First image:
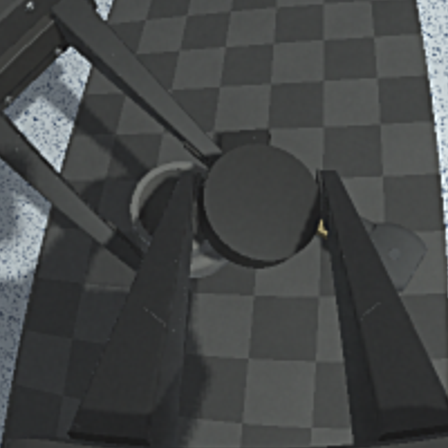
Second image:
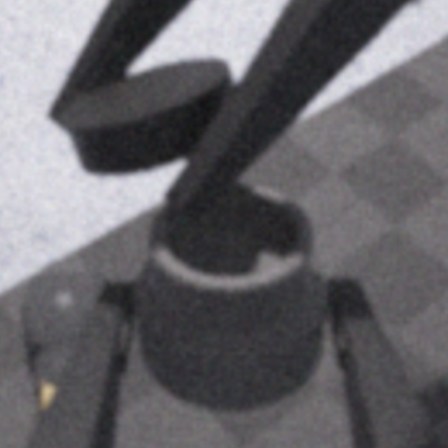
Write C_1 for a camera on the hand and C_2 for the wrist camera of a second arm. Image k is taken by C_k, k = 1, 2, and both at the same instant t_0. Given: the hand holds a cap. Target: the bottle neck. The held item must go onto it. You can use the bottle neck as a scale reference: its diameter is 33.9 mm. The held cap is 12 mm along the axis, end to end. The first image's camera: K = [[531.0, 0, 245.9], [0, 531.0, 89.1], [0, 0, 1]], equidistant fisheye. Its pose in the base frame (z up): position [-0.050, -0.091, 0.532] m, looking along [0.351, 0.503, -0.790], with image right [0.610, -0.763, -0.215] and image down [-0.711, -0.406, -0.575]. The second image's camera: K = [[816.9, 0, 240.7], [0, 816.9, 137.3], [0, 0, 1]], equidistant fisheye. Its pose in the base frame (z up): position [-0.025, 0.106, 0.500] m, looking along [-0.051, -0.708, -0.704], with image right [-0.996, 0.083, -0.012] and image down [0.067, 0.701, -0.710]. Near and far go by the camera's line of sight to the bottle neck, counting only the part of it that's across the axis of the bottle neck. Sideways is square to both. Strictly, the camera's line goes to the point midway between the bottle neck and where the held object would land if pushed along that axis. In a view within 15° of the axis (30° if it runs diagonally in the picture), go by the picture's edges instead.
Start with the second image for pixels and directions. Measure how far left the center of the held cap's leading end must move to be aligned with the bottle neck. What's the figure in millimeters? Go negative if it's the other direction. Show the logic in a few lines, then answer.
Leading end at (161, 137), bottle neck at (230, 230)
Gap along the axis ≈ 6.8 mm
Pushed straight on, it lands at (163, 162)
Its miss has a component of 64.2 px left
Scale that way ≈ 4.67 px/mm
Offset = 64.2 / 4.67 = 13.7 mm
Answer: -13.7
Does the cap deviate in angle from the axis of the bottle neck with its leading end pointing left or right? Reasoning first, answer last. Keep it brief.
Leading end at (161, 137)
10 mm back along its center line: (147, 96)
If it were straight, that would be at (159, 99)
The difference has a component of 11.9 px left
At about 4.61 px/mm, that's 11.9 / 4.61 = 2.6 mm
Its rear end leans asin(2.6 / 10) = 15° that way, so its leading end points right
Answer: Right
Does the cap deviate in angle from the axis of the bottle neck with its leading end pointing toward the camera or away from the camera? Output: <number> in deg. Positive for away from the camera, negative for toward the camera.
-14
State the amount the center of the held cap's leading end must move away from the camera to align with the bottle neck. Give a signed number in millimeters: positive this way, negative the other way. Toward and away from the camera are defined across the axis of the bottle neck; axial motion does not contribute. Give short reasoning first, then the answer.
The second image: leading end at (161, 137), bottle neck at (230, 230)
The first image: leading end at (254, 211), bottle neck at (175, 205)
Let g be the gap along the axis, d the offset away from the second image's camera, and s the offset to the right in the second image
s ≈ -13.7 mm
In the second image it looks 20.7 mm out along the axis: 0.76 g + 0.65 d + 0.04 s = 20.7
In the first image it looks -17.3 mm out along the axis: 0.34 g - 0.91 d - 0.22 s = -17.3
Solving: g = 6.7 mm, d = 24.8 mm
Answer: -24.8
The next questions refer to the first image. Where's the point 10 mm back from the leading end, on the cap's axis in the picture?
(263, 201)
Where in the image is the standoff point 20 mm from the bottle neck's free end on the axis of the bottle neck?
(162, 188)
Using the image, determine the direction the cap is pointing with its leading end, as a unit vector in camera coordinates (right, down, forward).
[-0.26, 0.50, 0.82]
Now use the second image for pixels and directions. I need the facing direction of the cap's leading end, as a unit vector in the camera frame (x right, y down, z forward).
[0.27, 0.90, 0.34]
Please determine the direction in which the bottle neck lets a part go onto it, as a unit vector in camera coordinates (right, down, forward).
[0.00, 0.83, 0.56]
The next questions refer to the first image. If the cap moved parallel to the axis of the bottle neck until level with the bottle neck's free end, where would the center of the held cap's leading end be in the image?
(255, 216)
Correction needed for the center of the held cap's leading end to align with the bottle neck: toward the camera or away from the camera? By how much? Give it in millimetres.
Away, 17.2 mm
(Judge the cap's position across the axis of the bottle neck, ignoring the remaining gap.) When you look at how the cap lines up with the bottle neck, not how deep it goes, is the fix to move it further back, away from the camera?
Yes
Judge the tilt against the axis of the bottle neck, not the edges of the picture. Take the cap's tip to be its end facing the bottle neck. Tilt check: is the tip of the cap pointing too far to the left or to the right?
left
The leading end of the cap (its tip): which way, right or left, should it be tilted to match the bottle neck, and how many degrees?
Right, 19°
